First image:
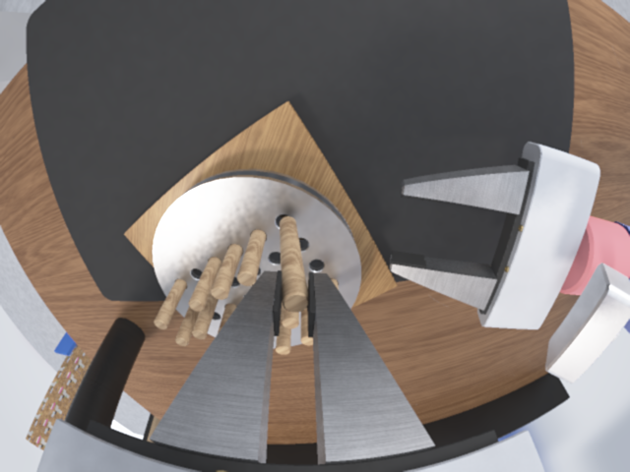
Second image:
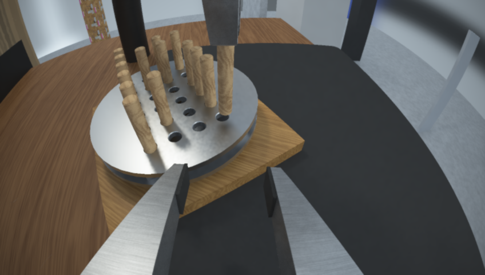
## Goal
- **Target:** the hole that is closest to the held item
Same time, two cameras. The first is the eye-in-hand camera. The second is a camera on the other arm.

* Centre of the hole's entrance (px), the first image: (283, 222)
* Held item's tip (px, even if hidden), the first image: (287, 223)
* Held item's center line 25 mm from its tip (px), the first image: (289, 239)
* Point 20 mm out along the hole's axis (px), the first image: (281, 234)
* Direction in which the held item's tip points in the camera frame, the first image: [-0.13, -0.45, 0.88]
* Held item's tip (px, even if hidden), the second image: (225, 111)
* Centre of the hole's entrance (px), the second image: (222, 116)
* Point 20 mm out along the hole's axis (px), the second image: (221, 100)
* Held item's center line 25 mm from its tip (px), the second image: (225, 90)
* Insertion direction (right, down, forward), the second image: [-0.01, 0.68, 0.74]
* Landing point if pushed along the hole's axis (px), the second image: (225, 119)
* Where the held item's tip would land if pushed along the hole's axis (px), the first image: (288, 217)
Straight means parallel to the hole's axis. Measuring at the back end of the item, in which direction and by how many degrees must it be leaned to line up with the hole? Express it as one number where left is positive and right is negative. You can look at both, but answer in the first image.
+5°
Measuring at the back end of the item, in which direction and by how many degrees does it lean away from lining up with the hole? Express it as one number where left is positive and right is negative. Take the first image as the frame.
-5°
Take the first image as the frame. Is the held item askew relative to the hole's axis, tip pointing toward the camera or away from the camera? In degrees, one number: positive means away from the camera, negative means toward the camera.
3
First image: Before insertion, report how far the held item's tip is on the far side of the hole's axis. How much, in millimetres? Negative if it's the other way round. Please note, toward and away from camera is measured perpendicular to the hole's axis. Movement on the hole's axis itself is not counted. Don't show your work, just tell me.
-4.2
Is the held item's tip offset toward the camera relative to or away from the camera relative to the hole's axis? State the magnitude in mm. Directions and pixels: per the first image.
4.2 mm toward
